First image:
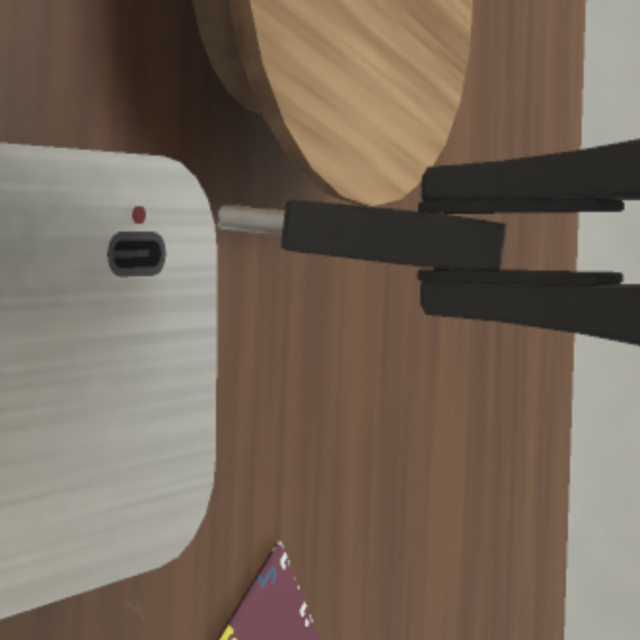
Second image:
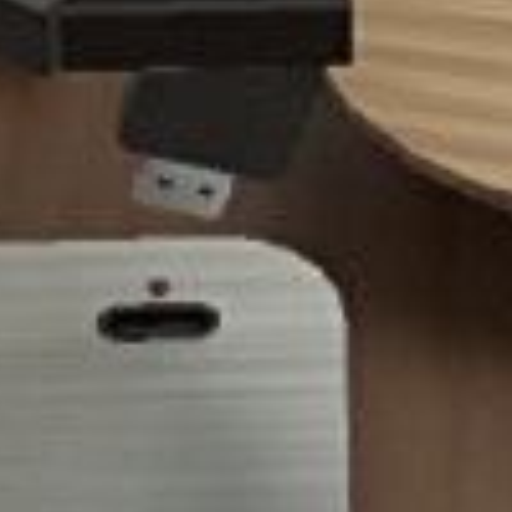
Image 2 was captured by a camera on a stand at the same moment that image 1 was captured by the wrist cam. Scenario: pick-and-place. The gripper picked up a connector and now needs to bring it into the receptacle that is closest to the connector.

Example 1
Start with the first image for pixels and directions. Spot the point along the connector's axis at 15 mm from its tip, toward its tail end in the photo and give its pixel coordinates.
[379, 233]
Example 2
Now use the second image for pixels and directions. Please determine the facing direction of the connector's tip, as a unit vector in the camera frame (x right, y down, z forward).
[-0.28, 0.60, 0.75]
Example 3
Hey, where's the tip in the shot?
[174, 202]
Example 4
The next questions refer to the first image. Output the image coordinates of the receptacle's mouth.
[137, 253]
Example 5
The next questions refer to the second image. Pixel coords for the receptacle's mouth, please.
[158, 322]
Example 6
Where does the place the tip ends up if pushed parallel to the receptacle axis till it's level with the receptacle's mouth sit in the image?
[179, 290]
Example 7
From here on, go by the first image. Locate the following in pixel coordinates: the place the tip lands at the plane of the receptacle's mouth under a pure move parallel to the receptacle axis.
[147, 217]
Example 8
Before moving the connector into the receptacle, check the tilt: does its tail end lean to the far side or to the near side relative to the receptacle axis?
far side
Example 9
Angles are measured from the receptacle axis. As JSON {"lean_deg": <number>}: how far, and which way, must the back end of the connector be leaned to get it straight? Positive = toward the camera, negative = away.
{"lean_deg": 19}
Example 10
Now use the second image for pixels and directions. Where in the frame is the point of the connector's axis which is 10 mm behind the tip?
[207, 123]
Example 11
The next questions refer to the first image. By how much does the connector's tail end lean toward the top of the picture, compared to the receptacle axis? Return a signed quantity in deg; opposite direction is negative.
-7
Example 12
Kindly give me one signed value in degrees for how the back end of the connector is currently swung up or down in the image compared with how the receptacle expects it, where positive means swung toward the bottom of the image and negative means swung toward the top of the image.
+7°
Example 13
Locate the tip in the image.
[226, 216]
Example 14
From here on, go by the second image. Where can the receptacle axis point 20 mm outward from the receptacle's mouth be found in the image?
[146, 142]
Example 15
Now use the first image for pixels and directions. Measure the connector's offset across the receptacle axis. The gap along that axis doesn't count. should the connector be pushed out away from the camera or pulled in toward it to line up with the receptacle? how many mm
pulled in toward the camera, 1.8 mm
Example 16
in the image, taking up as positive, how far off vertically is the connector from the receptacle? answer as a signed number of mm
+4.1 mm
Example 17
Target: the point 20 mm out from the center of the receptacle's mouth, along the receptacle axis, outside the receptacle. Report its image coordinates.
[306, 256]
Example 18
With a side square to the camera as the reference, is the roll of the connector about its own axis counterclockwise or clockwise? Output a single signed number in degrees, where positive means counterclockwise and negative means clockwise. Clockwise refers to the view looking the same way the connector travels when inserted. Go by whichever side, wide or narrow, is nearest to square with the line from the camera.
1
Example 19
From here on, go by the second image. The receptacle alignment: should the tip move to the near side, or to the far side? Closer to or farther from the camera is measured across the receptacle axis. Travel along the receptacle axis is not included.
near side
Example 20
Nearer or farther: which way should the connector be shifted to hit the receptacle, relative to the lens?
Nearer
